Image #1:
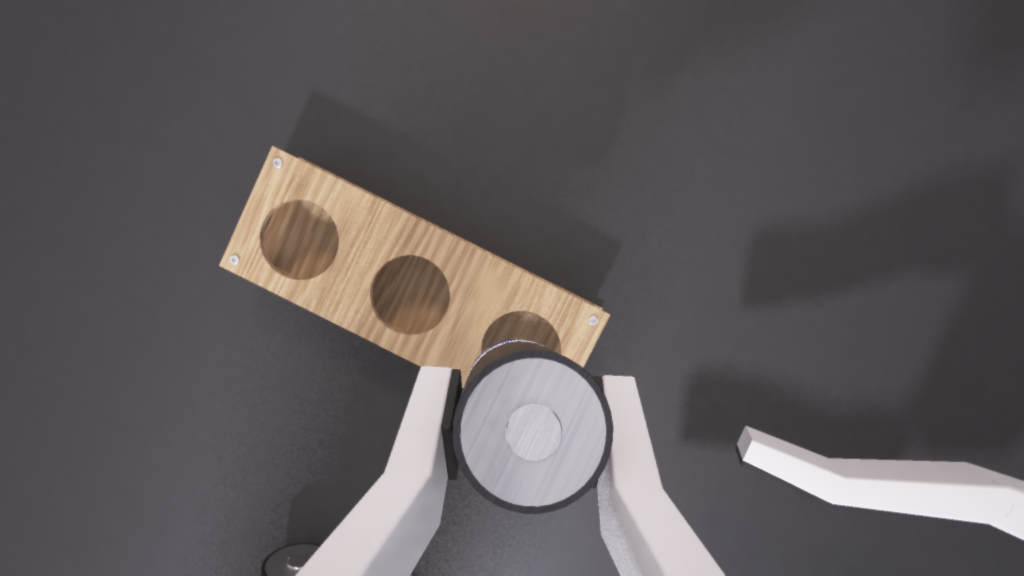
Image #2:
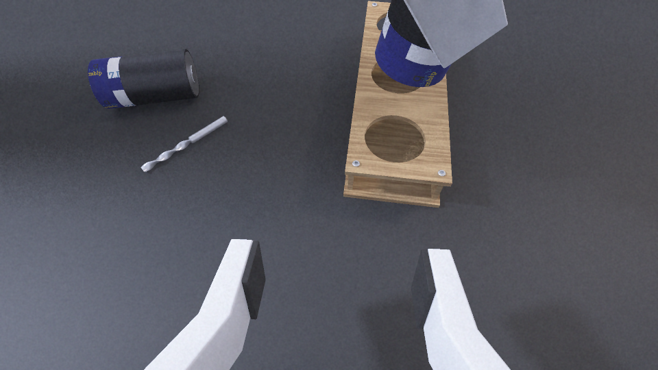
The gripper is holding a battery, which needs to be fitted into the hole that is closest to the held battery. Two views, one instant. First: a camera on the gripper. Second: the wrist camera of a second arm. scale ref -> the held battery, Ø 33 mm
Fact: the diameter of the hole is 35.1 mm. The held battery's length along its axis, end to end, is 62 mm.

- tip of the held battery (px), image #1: (517, 389)
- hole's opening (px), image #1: (521, 351)
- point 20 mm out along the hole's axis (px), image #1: (519, 361)
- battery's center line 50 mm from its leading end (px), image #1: (529, 420)
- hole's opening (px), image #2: (395, 137)
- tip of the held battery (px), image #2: (410, 60)
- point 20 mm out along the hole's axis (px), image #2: (400, 113)
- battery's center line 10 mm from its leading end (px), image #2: (418, 41)
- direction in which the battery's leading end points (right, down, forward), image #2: [-0.15, 0.49, 0.86]
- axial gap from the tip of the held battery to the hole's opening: 55 mm
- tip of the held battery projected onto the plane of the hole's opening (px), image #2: (392, 138)
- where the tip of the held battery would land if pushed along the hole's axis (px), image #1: (520, 355)
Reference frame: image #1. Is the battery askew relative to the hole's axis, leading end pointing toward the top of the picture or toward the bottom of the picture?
down
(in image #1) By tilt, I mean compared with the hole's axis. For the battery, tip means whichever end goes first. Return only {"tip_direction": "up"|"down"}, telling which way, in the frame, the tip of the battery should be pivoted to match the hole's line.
{"tip_direction": "up"}
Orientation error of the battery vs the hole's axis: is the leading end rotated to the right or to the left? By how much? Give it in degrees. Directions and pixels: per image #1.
left, 5°
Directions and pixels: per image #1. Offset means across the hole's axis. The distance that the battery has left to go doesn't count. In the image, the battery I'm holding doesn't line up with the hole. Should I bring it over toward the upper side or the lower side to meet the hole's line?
upper
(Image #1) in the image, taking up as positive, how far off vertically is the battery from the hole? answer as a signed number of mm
-2 mm
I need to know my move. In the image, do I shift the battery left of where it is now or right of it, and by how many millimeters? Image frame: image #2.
Right of it, 2 mm
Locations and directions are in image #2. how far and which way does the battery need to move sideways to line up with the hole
2 mm right
